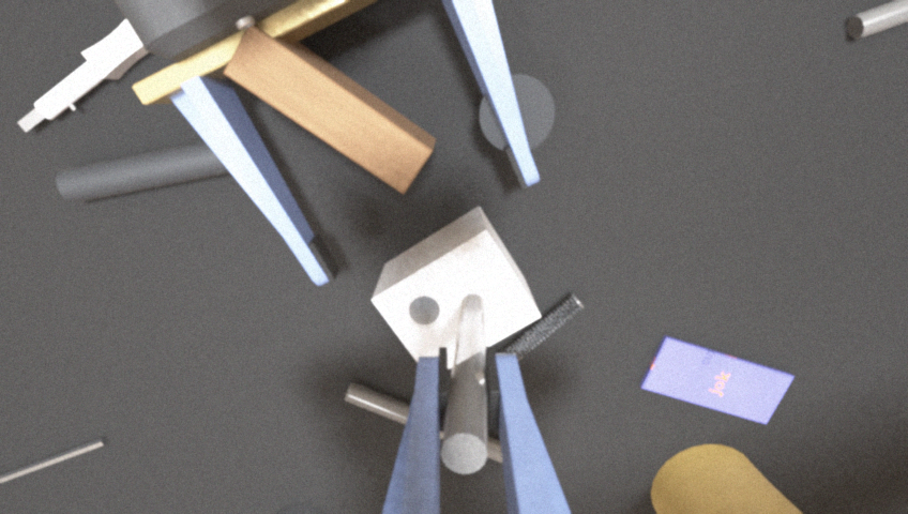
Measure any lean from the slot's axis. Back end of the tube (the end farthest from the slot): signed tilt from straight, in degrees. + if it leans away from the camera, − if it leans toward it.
-3°

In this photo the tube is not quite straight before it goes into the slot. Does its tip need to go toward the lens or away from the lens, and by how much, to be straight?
Toward the lens, 3°

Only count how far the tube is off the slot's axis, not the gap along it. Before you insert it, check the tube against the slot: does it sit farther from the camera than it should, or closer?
Closer

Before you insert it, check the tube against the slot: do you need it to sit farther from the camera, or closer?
Farther

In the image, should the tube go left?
Yes

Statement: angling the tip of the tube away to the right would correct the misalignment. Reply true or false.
false

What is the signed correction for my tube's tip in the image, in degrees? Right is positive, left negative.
-4°

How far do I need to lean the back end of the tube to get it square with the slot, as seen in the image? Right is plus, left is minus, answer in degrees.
4°
